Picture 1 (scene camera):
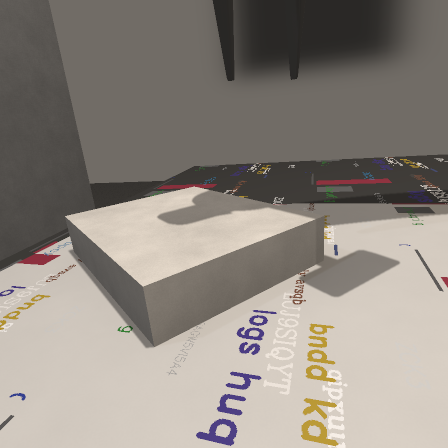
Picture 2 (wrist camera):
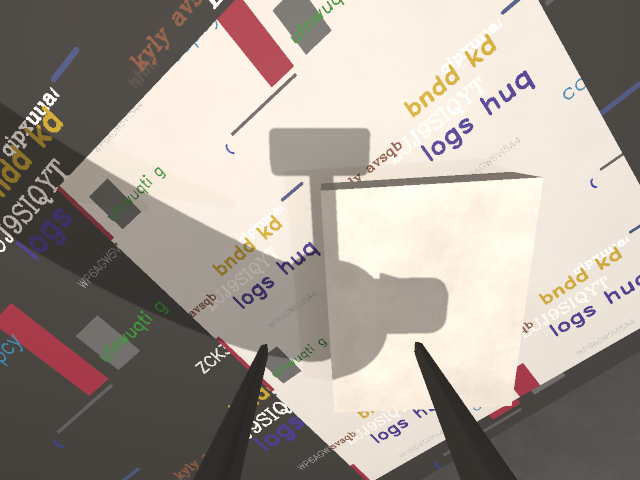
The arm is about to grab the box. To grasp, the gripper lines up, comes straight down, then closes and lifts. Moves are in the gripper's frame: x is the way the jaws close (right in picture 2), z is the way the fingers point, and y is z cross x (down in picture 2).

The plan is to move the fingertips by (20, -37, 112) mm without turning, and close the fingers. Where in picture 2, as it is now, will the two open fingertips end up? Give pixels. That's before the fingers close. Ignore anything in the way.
(318, 206) and (404, 204)

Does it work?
No
